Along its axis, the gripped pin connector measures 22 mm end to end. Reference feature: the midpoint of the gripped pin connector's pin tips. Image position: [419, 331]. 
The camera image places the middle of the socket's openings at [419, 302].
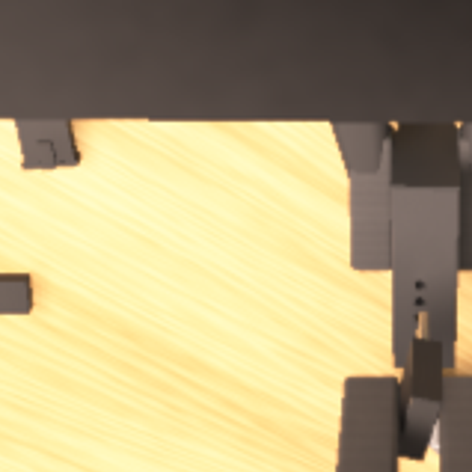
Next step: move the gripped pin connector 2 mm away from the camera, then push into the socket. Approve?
Not yet. Turn the gripped pin connector 13° counterclockwise, as seen from its tail end. Then make that move, and push it straight in.

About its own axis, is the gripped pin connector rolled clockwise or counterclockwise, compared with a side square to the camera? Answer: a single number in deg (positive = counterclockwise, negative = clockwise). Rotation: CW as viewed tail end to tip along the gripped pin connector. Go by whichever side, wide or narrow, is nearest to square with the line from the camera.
-12

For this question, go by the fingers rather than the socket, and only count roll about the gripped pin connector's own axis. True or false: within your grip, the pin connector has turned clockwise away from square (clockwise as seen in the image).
True

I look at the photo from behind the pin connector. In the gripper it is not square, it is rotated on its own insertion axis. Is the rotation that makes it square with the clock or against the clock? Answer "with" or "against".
against
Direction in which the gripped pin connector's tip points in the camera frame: [0.02, -0.42, 0.91]
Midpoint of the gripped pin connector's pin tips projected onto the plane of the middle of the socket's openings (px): [420, 294]
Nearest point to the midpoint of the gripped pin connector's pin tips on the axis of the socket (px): [419, 340]
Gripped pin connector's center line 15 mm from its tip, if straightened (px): [418, 395]
